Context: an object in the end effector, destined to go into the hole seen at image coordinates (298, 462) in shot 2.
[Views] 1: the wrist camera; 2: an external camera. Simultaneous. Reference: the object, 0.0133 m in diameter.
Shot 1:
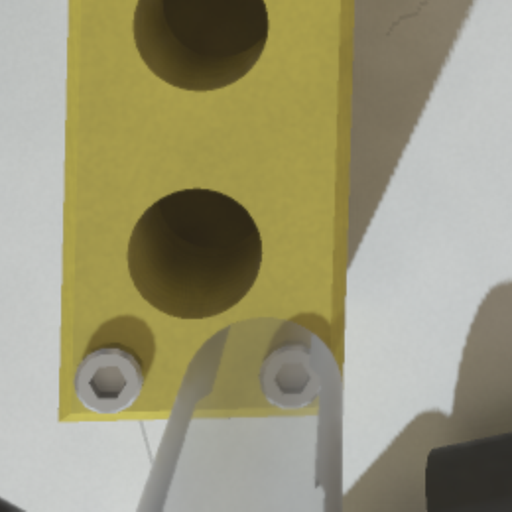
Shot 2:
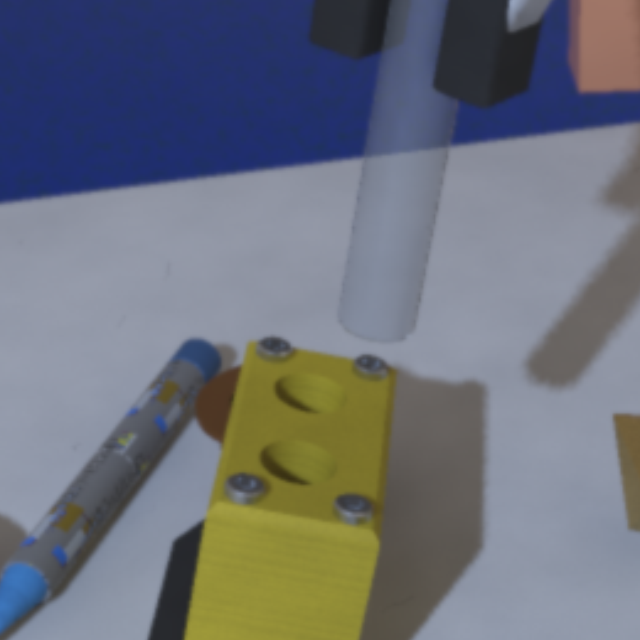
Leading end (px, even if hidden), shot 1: (262, 393)
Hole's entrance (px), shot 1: (195, 253)
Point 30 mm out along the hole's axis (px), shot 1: (163, 353)
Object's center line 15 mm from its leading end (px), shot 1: (249, 466)
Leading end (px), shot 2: (375, 325)
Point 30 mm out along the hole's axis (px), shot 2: (327, 316)
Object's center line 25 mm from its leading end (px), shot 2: (399, 191)
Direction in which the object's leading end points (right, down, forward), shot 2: [-0.16, 0.89, 0.43]
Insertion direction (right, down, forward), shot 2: [-0.18, 0.87, 0.45]
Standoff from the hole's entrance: 3.15 cm
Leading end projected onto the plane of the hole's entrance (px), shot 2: (343, 479)
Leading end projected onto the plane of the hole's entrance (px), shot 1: (274, 281)
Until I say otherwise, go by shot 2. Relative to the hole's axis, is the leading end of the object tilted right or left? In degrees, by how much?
1° right
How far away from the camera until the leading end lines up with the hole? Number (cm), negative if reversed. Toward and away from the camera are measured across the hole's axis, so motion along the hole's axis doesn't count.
0.28
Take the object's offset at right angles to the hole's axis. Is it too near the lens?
Yes
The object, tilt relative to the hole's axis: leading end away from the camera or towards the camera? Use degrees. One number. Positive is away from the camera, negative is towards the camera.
-1
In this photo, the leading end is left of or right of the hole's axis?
Right
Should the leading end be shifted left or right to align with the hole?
Left
